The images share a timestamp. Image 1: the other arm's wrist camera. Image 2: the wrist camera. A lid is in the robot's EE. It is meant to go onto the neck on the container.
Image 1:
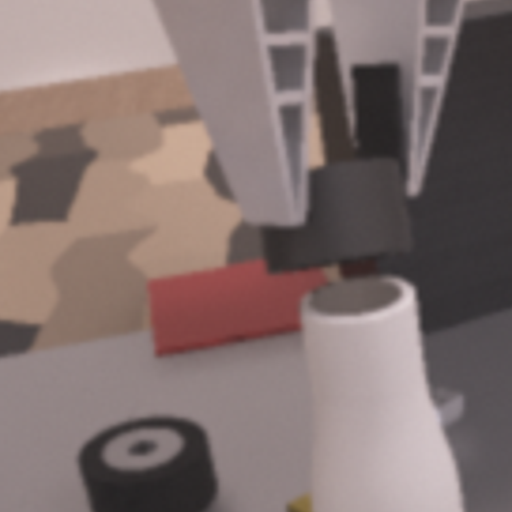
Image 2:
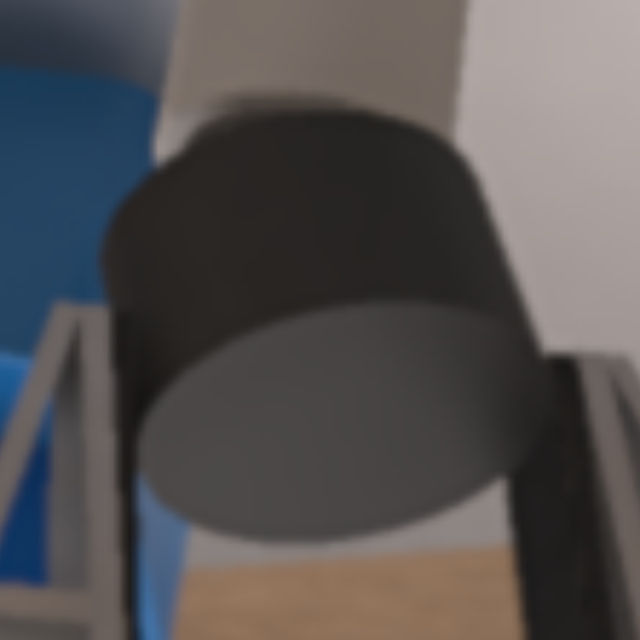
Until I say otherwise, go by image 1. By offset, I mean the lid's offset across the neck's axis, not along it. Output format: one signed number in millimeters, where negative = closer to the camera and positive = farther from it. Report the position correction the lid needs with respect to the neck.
-1
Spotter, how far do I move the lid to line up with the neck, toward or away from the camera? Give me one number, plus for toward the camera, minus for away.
+1 mm
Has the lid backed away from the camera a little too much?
Yes
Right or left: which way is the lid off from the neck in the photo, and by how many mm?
Left, 2 mm
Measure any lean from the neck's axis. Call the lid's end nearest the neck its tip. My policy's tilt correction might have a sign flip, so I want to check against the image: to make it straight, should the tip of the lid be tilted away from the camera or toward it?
The tip should be tilted away from the camera.
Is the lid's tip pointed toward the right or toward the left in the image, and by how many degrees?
Toward the right, 2°
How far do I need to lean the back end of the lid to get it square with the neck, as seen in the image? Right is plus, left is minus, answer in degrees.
2°
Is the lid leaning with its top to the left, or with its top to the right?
Top to the left
